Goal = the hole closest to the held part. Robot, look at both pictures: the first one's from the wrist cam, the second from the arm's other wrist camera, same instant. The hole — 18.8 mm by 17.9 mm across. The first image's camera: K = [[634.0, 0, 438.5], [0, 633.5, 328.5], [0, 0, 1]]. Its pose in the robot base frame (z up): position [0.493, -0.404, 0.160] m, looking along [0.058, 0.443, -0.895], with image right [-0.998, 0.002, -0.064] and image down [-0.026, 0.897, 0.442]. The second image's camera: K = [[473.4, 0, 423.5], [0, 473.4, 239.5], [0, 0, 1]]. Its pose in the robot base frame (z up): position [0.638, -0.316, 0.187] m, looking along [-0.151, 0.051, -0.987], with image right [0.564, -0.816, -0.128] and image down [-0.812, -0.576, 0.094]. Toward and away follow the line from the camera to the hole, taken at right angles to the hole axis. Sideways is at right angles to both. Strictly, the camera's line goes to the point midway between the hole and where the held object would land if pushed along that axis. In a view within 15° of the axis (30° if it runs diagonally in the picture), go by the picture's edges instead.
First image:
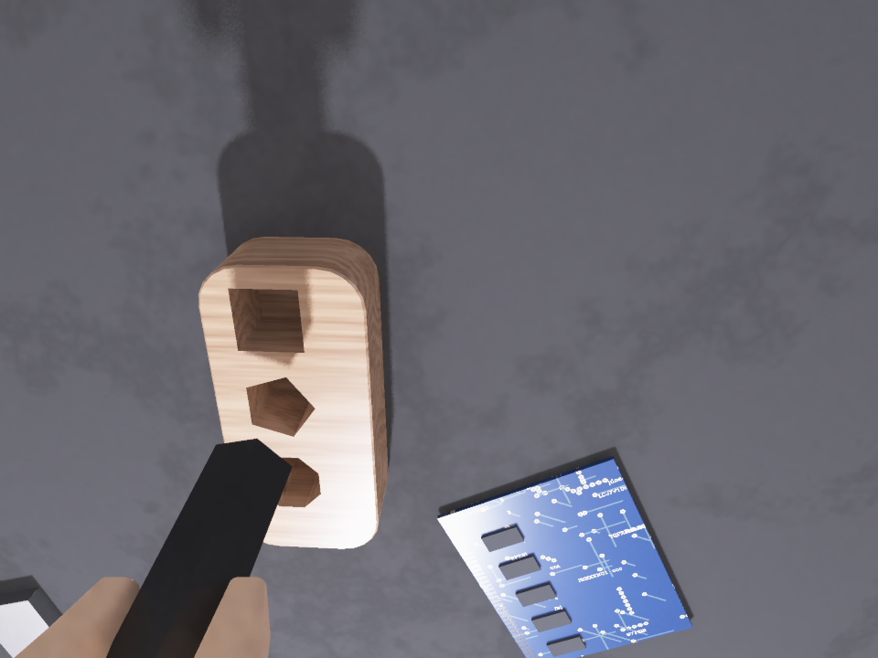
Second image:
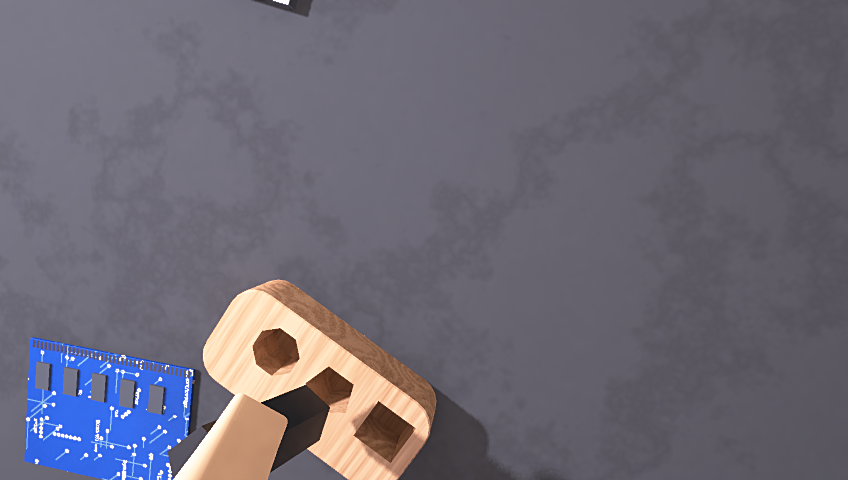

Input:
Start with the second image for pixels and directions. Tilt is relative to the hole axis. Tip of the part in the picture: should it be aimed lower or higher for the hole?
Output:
higher
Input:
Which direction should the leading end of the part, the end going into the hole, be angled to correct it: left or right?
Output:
left
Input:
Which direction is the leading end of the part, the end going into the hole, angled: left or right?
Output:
right
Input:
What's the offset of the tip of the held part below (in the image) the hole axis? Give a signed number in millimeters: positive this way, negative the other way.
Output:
-1.1
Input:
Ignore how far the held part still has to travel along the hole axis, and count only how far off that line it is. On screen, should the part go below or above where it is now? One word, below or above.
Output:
below
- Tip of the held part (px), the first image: (253, 463)
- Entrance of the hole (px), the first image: (278, 407)
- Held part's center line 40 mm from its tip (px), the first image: (177, 630)
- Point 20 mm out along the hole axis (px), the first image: (254, 454)
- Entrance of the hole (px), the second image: (329, 391)
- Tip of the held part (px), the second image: (304, 414)
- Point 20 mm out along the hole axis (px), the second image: (310, 416)
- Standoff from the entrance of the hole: 21.1 mm
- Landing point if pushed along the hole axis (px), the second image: (325, 388)
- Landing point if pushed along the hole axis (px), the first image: (279, 413)
